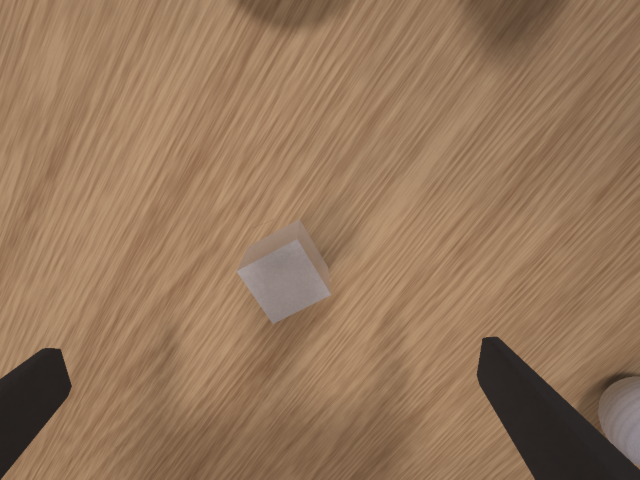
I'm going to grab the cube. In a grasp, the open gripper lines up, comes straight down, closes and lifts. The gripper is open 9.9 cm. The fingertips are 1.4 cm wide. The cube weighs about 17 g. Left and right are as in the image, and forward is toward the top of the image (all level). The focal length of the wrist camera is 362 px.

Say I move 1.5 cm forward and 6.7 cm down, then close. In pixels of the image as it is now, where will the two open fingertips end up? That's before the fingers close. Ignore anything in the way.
[164, 224] and [411, 219]

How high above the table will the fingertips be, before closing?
1.5 cm

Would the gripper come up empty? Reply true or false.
true

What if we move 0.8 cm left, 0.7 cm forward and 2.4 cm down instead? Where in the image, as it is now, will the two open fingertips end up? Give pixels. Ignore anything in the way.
[84, 296] and [420, 288]

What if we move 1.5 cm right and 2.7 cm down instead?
[169, 309] and [488, 302]

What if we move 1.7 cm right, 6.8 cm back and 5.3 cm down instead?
[218, 415] and [442, 408]
